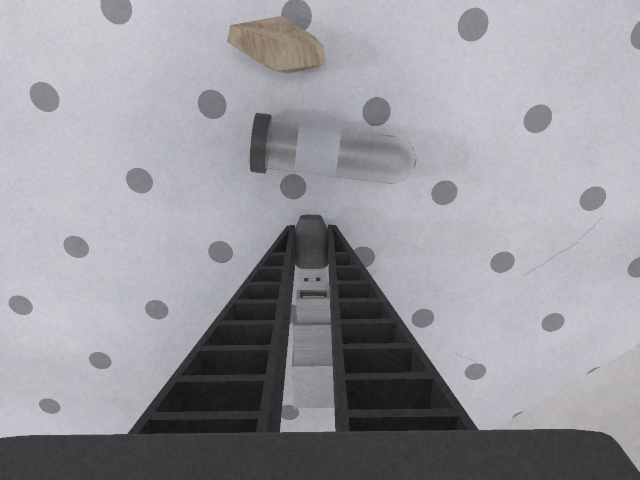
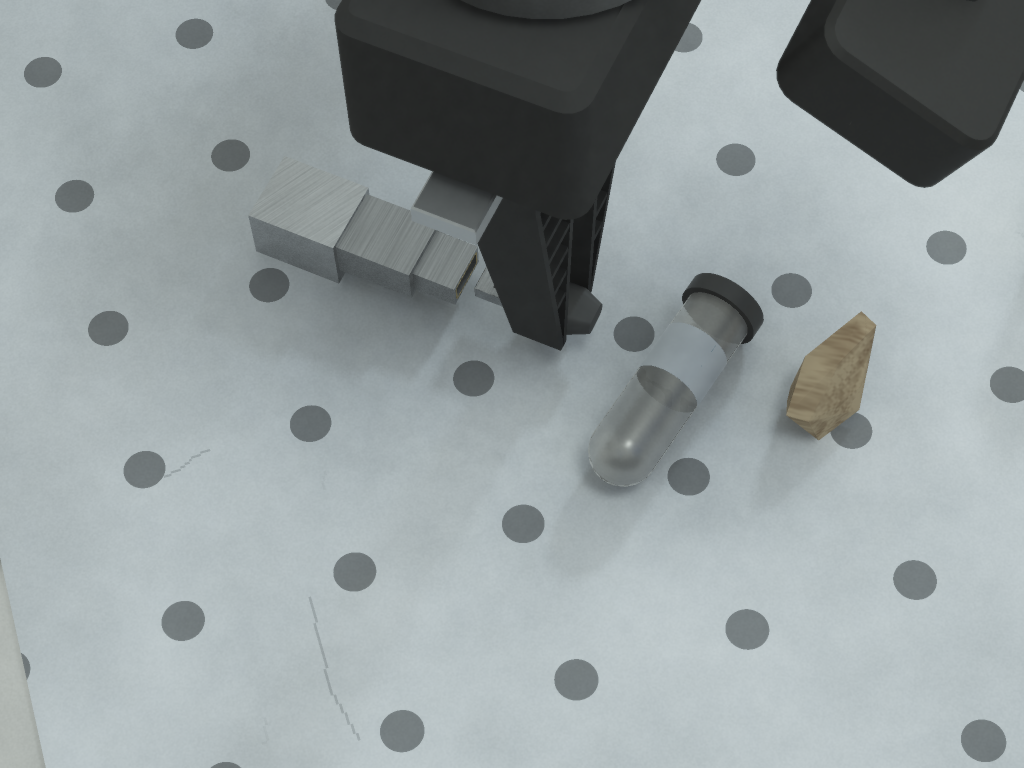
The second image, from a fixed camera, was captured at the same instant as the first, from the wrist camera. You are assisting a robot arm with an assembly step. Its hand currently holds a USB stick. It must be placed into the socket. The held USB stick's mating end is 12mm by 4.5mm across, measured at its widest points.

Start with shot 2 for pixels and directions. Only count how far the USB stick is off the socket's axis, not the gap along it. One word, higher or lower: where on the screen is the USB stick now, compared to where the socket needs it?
higher

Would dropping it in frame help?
Yes

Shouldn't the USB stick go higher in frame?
No

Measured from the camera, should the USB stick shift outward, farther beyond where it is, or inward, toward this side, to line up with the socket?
Outward

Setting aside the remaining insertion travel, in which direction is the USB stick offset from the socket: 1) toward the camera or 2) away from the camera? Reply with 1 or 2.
1
